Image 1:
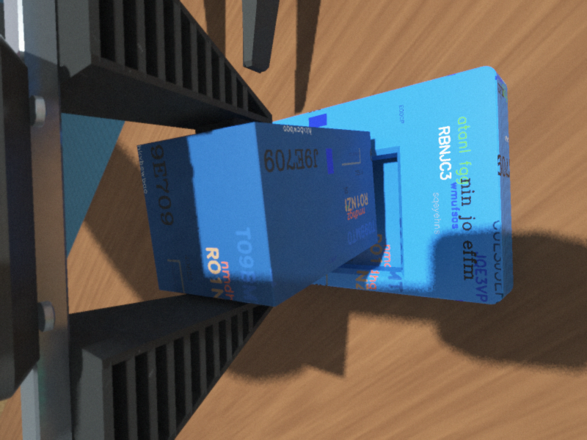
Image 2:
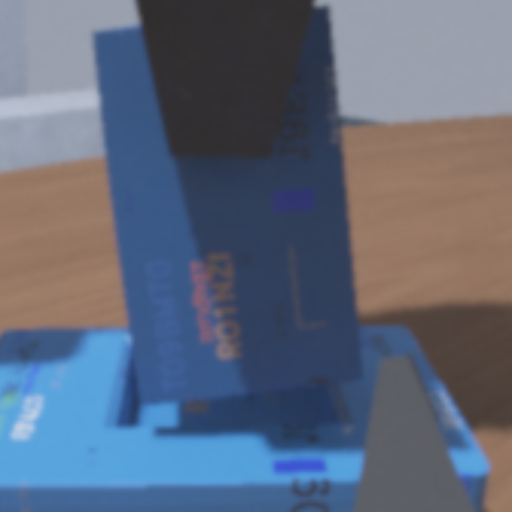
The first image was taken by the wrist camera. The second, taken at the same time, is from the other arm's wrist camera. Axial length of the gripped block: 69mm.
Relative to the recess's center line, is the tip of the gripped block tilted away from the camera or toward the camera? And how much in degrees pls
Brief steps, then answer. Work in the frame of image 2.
If it were straight, the gripped block would be seen about 67° from end-on
It's seen about 74° from end-on
Its rear end leans 74 - 67 = 7° away from the camera, so its tip points toward the camera
=> toward, 7°
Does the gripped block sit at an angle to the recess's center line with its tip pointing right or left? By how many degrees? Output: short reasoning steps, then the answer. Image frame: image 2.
Tip at [250, 363]
30 mm back along its center line: [233, 221]
If it were straight, that would be at [252, 223]
The difference has a component of 18.9 px left
At about 5.02 px/mm, that's 18.9 / 5.02 = 3.8 mm
Its rear end leans asin(3.8 / 30) = 7° that way, so its tip points right
=> right, 7°
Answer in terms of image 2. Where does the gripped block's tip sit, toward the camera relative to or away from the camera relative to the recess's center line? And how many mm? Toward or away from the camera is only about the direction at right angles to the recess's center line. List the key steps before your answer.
Image 2: tip at [250, 363], recess at [225, 374]
Image 1: tip at [325, 190], recess at [345, 214]
Let g be the gap along the axis, d the offset away from image 2's camera, and s the offset to the right in image 2
s ≈ 5.2 mm
In image 2 it looks 2.3 mm out along the axis: 0.91 g + 0.41 d - 0.01 s = 2.3
In image 1 it looks -9.9 mm across the axis (down is positive): 1.0 d - 0.04 s = -9.9
Solving: g = 7.0 mm, d = -9.7 mm
=> toward, 9.7 mm
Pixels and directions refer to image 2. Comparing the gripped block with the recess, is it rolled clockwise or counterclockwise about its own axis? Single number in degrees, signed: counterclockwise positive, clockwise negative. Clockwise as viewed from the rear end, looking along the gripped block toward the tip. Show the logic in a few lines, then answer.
Across its tip, its midline runs from [151, 375] to [349, 352]
Matched to the recess, that would run from [150, 376] to [348, 351]
So it's rolled about 1° clockwise
=> -1
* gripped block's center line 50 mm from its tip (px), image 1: [246, 208]
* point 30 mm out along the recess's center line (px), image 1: [299, 216]
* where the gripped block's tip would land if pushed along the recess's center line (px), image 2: [249, 393]
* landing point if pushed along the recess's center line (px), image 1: [334, 191]
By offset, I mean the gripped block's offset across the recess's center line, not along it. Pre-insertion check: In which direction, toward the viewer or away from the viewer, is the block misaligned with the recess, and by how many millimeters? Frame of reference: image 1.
Away from the viewer, 5.4 mm
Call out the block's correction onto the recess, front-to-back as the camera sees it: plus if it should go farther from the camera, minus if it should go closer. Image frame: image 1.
-5.4 mm
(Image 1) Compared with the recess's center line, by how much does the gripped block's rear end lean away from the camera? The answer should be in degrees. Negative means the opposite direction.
-7
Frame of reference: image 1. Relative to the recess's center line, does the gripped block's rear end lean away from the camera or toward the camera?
toward
